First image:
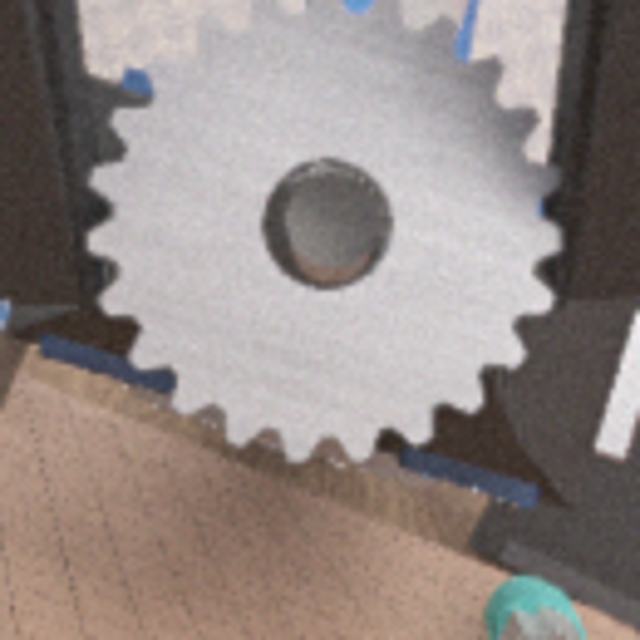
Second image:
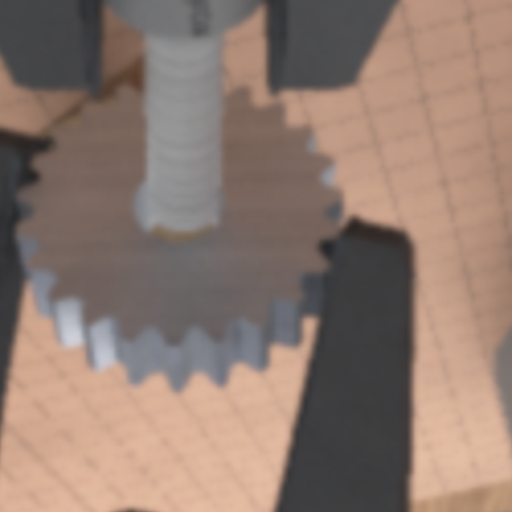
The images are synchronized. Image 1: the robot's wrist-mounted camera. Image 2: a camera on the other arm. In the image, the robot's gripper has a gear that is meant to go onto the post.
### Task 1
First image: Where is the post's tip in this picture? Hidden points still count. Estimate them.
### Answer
(333, 220)

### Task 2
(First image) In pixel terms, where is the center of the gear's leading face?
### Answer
(323, 227)

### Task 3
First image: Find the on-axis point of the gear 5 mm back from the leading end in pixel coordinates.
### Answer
(326, 225)

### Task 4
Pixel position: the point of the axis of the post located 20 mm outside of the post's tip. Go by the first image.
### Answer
(334, 191)

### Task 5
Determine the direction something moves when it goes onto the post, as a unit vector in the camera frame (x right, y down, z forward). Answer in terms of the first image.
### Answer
[-0.01, -0.02, 1.00]

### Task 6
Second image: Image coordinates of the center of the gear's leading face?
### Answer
(179, 203)

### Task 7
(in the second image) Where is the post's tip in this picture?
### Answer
(184, 203)

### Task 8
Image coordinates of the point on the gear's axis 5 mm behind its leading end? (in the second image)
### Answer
(181, 236)

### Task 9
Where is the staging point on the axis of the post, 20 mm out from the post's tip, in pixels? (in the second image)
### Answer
(184, 331)

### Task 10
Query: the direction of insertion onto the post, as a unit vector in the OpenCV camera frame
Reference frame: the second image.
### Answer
[0.00, -0.60, -0.80]

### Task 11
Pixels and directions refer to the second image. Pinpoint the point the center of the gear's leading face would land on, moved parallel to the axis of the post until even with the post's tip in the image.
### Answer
(179, 196)

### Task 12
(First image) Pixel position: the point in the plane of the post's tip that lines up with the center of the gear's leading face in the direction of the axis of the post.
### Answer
(323, 228)

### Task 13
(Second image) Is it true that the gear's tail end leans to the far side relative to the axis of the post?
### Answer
yes

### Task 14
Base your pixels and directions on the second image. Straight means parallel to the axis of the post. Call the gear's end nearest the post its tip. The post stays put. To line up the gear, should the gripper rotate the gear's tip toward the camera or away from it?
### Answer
Rotate the tip 1.9° away from the camera.

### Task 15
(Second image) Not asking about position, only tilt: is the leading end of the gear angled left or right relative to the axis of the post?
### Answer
left

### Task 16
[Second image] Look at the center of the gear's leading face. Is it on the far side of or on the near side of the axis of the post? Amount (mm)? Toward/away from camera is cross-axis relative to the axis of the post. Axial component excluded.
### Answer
far side, 1 mm
